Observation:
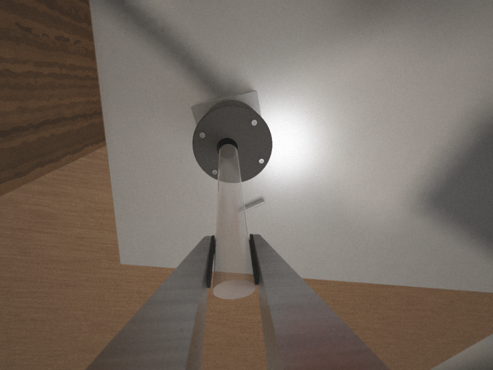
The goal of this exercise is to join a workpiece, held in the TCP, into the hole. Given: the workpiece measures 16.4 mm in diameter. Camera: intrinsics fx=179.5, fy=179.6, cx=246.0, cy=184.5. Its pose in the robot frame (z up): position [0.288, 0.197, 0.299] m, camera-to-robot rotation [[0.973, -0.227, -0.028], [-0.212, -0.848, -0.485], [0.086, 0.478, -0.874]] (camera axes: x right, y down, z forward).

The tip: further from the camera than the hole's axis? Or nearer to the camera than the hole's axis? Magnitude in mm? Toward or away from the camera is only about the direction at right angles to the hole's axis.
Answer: 0.2 mm further
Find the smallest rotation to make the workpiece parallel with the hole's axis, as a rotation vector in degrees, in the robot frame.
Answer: [-8, 1, 0]
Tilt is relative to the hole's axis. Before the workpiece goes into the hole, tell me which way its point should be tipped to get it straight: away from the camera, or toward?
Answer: Away
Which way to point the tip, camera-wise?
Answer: Away from the camera.
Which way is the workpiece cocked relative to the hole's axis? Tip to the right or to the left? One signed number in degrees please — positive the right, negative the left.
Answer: -1
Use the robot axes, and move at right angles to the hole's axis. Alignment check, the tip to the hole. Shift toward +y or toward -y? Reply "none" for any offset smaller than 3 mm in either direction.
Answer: none
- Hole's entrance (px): (227, 148)
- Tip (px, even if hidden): (228, 152)
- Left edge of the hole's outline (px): (216, 148)
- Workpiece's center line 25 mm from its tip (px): (228, 166)
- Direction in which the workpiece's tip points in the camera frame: [-0.10, -0.60, 0.79]
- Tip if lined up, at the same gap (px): (227, 151)
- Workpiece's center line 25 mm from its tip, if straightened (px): (228, 162)
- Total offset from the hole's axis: 1.0 mm
